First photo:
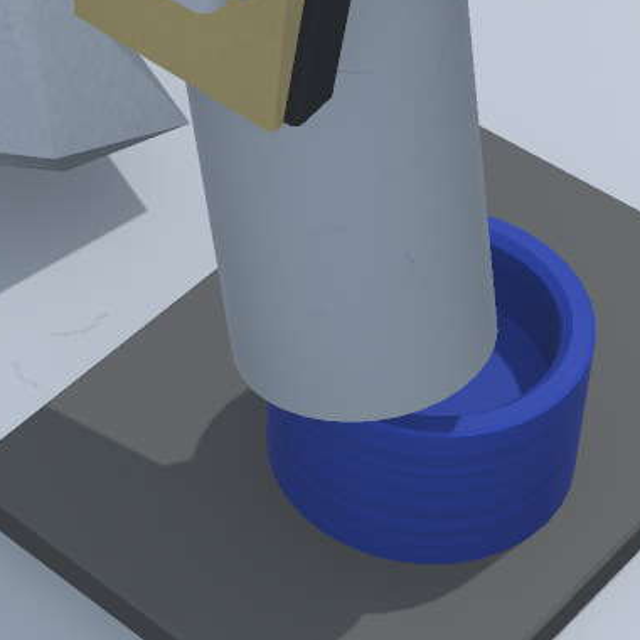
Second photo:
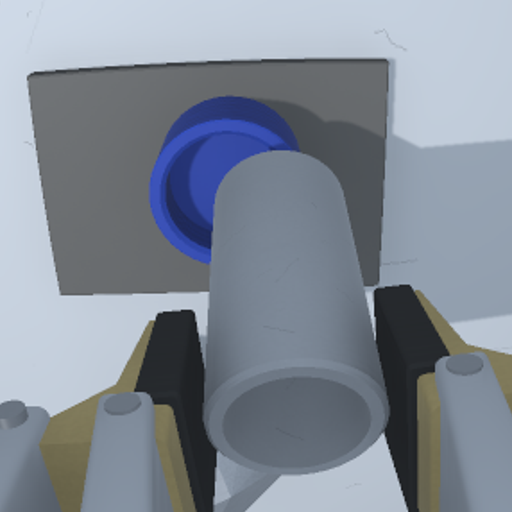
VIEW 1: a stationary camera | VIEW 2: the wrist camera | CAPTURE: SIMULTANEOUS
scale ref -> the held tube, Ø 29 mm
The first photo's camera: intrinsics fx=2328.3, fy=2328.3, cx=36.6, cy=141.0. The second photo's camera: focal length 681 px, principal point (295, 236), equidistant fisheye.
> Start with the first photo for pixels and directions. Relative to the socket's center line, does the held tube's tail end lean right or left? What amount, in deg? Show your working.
Tip at (363, 333)
30 mm back along its center line: (333, 107)
If it were straight, that would be at (375, 127)
The difference has a component of 44.6 px left
At about 9.92 px/mm, that's 44.6 / 9.92 = 4.5 mm
Its tail end leans asin(4.5 / 30) = 9° that way, so its tip points right
Answer: Left, 9°
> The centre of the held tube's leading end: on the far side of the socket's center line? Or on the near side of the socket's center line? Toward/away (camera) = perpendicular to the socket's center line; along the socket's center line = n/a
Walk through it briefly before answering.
The first photo: tip at (363, 333), socket at (431, 312)
The second photo: tip at (279, 207), socket at (228, 196)
Let g be the gap along the axis, d the offset away from the first photo's camera, and s the offset to the right in the first photo
s ≈ -7.3 mm
In the first photo it looks -3.0 mm out along the axis: 0.7 g + 0.71 d + 0.01 s = -3.0
In the second photo it looks 11.6 mm across the axis (right is positive): -0.75 d - 0.66 s = 11.6
Solving: g = 5.0 mm, d = -9.0 mm
Answer: Near side
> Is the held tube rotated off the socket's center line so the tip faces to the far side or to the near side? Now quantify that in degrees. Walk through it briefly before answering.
Tip at (363, 333)
30 mm back along its center line: (333, 107)
If it were straight, that would be at (375, 127)
The difference has a component of 20.3 px to the far side
At about 6.44 px/mm, that's 20.3 / 6.44 = 3.2 mm
Its tail end leans asin(3.2 / 30) = 6° that way, so its tip points to the near side
Answer: Near side, 6°
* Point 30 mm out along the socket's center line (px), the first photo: (449, 112)
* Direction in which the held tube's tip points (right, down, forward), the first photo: [0.18, 0.82, 0.55]
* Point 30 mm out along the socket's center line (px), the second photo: (223, 256)
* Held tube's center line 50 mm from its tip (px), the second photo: (292, 375)
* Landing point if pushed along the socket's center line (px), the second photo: (278, 198)
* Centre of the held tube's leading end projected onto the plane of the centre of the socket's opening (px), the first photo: (361, 364)
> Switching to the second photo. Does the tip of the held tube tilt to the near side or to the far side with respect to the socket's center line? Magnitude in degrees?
Near side, 11°
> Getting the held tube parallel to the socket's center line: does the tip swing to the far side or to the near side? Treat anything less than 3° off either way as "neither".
Far side
